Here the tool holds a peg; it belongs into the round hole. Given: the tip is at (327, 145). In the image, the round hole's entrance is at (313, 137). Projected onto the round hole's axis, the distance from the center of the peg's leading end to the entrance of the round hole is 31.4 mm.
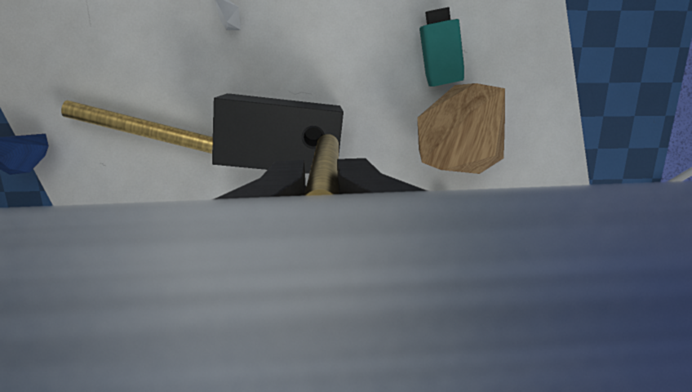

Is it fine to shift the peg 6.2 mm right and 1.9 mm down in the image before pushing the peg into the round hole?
Not yet. That move goes the wrong way. Tilt the peg's back end 3° right, pivoting on its tip. Move the peg 6.2 mm left and 1.9 mm down in the image. Then push it straight in.
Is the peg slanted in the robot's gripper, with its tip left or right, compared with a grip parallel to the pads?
Right
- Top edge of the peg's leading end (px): (327, 134)
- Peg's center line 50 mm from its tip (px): (323, 178)
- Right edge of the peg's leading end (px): (338, 144)
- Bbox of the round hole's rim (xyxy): [303, 127, 322, 146]
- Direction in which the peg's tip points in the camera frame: [-0.02, -0.31, 0.95]
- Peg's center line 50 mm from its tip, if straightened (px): (332, 174)
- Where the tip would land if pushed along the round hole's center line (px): (326, 133)
